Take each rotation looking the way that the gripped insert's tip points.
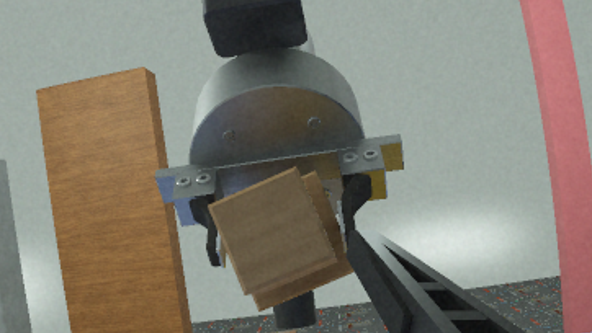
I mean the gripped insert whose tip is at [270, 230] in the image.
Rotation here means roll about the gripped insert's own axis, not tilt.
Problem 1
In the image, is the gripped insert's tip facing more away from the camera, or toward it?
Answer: toward
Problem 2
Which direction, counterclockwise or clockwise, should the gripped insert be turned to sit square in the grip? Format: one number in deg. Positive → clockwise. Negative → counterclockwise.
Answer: -16
